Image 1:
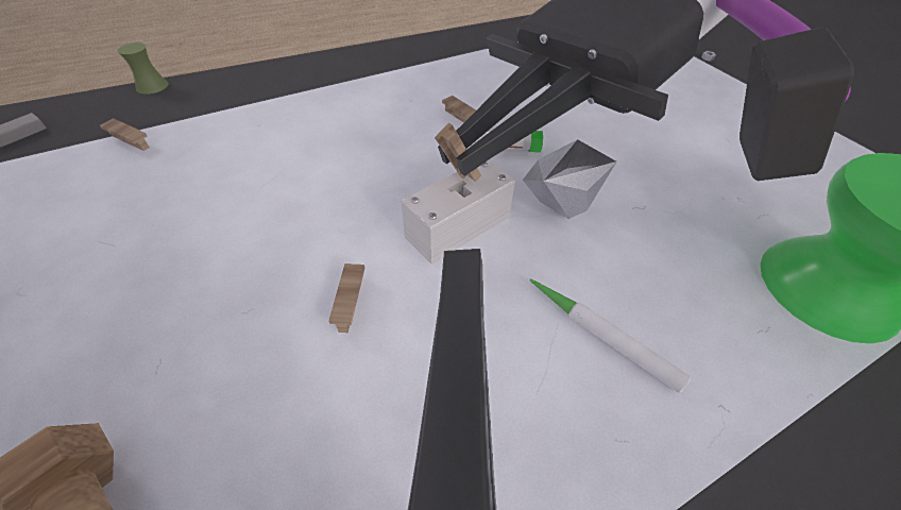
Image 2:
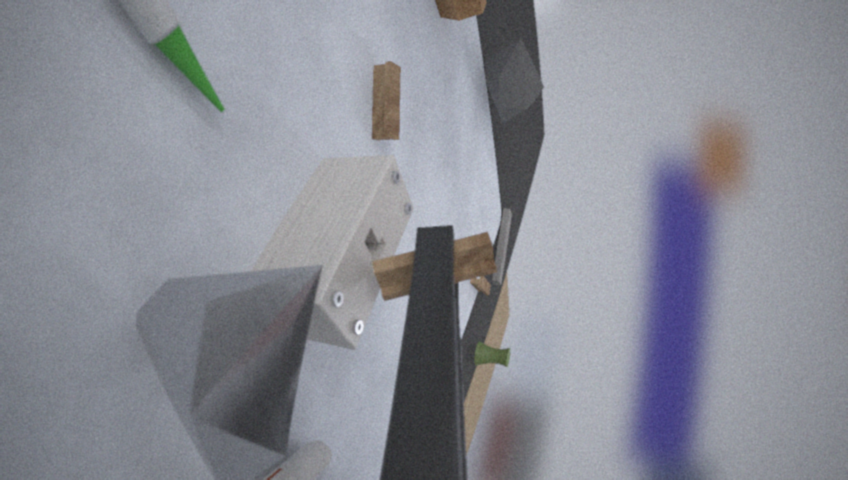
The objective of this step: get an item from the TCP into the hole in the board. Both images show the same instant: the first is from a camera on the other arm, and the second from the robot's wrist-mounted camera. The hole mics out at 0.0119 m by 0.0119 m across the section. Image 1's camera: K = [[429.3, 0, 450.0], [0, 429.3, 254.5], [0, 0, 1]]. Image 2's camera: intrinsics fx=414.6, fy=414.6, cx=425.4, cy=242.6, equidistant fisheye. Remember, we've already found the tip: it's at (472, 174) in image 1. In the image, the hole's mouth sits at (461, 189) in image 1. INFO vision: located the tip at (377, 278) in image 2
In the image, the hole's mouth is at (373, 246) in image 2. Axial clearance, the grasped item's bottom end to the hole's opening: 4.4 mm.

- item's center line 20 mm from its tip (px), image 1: (459, 153)
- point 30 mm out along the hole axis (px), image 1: (463, 145)
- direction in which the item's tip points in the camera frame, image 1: [0.38, 0.39, 0.84]
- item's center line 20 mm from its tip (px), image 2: (440, 261)
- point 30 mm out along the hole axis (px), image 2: (463, 252)
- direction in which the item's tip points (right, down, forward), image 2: [-0.97, 0.25, 0.01]
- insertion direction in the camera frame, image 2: [-0.93, -0.06, 0.37]
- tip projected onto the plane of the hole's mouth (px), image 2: (365, 276)
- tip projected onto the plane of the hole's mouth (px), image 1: (472, 180)

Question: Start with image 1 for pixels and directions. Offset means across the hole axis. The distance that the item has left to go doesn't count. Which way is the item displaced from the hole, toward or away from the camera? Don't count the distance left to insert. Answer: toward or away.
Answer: away

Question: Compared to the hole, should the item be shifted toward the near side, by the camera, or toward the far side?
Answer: Toward the near side, 9 mm.

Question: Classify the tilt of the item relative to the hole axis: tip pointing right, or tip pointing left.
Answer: right

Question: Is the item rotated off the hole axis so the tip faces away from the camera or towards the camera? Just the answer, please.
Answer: away

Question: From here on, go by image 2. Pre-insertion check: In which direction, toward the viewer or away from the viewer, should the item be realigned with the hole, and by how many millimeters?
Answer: Away from the viewer, 4 mm

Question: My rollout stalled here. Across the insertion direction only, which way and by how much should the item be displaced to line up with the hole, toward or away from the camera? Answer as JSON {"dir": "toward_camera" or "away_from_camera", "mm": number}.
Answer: {"dir": "away_from_camera", "mm": 4}
